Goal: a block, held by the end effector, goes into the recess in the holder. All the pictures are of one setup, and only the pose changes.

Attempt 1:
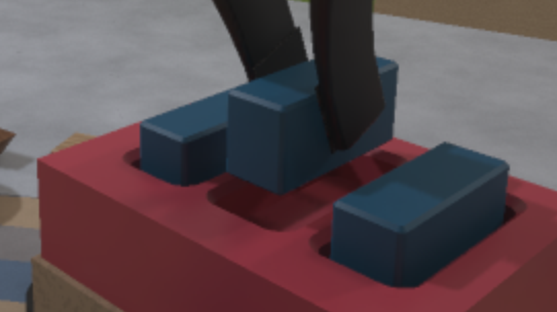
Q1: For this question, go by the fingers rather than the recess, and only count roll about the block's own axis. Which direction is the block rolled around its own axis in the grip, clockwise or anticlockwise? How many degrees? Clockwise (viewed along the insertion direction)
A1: 0°
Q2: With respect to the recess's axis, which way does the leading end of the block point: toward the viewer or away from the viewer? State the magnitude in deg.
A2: 0°
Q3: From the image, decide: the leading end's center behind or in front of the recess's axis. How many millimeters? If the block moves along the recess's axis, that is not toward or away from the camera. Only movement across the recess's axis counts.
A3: 0.0 mm
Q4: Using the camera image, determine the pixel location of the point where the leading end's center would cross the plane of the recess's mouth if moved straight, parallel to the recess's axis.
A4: (311, 178)
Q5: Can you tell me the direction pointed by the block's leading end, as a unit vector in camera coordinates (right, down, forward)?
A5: [0.01, 0.96, 0.29]

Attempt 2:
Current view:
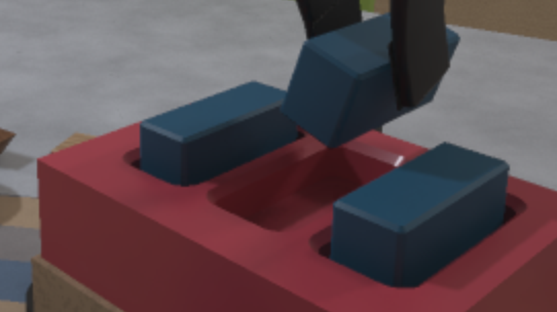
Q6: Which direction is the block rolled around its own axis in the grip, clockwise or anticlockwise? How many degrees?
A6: 0°
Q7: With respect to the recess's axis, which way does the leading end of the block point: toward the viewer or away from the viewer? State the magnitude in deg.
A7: away, 11°
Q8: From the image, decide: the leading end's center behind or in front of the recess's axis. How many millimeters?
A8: behind, 14.6 mm
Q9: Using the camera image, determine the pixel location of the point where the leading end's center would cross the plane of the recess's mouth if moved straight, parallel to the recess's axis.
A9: (355, 156)
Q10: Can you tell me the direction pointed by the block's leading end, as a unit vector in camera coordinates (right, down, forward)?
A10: [-0.20, 0.84, 0.50]

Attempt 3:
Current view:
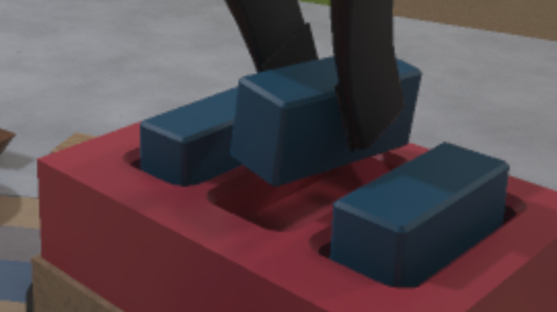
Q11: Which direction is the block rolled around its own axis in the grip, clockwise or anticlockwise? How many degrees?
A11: clockwise, 9°
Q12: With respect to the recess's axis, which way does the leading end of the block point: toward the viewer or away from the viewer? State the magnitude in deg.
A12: away, 4°
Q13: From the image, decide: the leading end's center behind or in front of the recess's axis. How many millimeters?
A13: behind, 2.7 mm
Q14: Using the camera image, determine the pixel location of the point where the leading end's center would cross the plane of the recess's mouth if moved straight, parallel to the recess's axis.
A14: (319, 174)
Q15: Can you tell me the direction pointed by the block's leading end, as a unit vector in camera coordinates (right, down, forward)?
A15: [-0.06, 0.93, 0.37]
